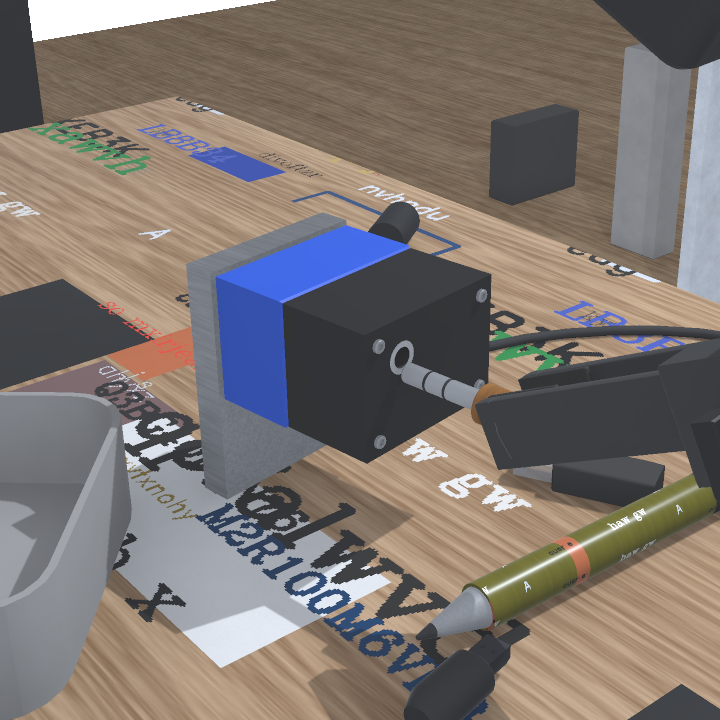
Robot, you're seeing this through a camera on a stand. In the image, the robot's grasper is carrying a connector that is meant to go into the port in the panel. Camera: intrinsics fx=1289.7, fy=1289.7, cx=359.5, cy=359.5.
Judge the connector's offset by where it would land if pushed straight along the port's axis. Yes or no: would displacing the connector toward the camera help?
Yes

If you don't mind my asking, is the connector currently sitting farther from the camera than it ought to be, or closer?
farther

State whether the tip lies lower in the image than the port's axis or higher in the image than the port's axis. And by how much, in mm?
Lower, 4 mm

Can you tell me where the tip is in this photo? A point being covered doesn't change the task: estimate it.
[406, 372]

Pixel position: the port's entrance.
[401, 357]

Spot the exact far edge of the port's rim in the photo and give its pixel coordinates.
[408, 360]

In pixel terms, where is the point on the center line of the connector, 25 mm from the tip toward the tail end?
[470, 398]

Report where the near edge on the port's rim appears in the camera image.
[395, 355]

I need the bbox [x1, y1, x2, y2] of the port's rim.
[394, 346, 409, 368]

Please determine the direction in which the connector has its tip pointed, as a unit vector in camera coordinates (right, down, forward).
[-0.73, -0.30, 0.62]

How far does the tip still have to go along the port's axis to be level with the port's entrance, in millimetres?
2 mm

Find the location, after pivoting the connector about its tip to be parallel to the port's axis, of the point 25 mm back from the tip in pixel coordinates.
[470, 398]

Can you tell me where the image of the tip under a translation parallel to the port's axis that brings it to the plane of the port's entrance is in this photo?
[401, 370]
